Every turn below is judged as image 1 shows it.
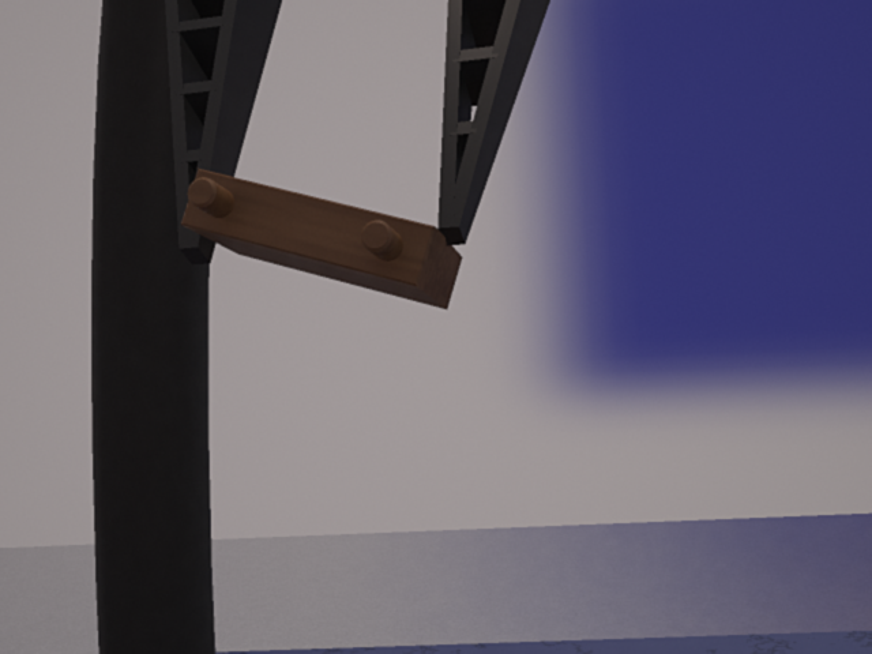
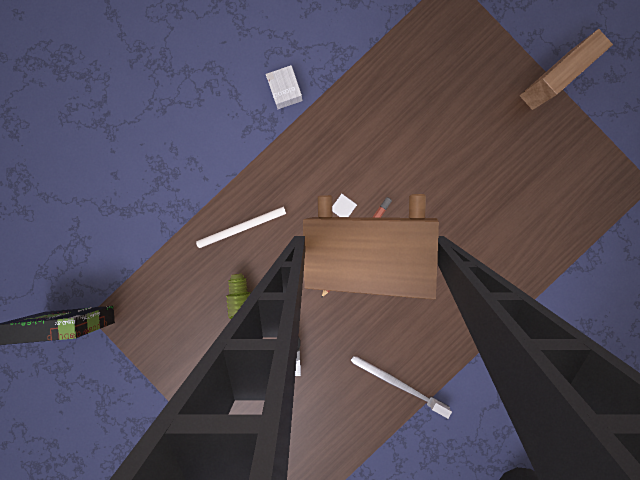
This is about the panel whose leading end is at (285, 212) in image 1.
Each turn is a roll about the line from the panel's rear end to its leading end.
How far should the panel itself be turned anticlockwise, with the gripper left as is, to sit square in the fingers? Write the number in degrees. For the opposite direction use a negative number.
+18
